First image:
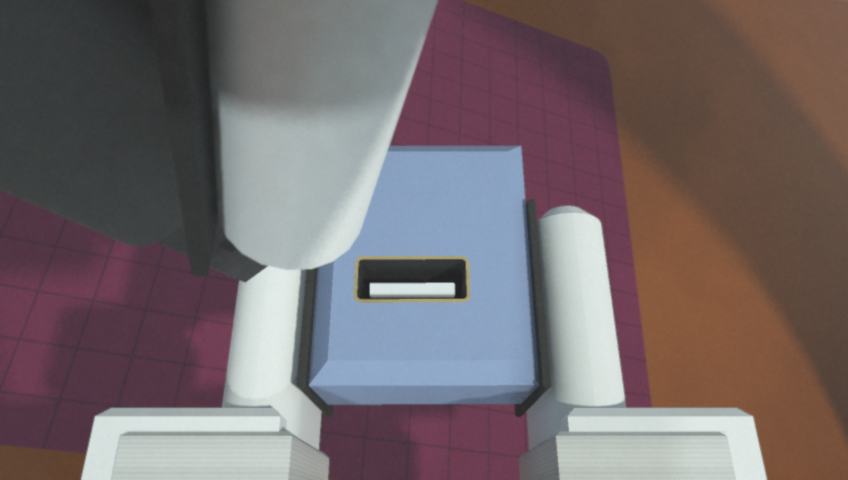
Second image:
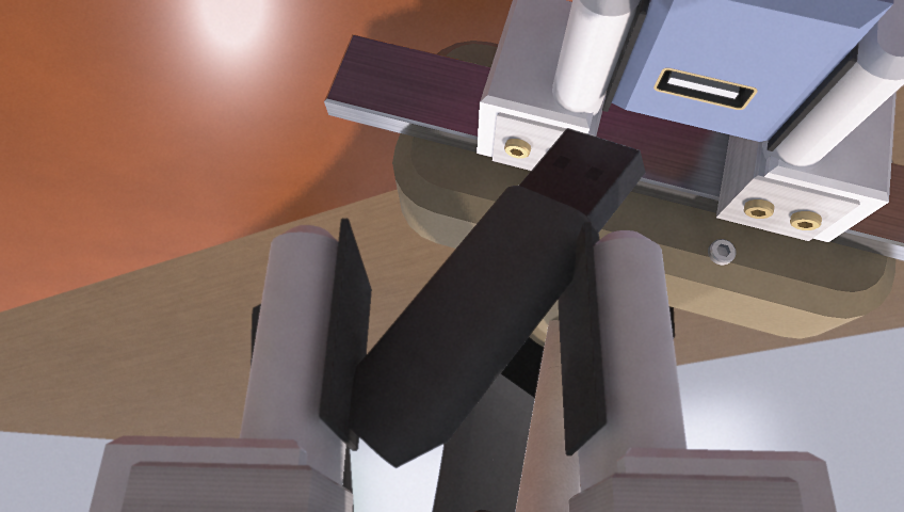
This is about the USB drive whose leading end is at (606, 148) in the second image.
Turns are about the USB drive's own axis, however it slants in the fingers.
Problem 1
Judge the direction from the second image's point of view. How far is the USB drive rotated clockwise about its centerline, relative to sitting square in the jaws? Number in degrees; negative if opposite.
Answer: -29
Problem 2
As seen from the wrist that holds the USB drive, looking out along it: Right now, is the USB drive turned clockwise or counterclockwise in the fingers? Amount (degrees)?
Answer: counterclockwise, 29 degrees
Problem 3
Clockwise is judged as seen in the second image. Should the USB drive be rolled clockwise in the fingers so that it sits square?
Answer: yes
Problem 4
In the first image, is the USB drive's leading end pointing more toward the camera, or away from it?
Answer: away
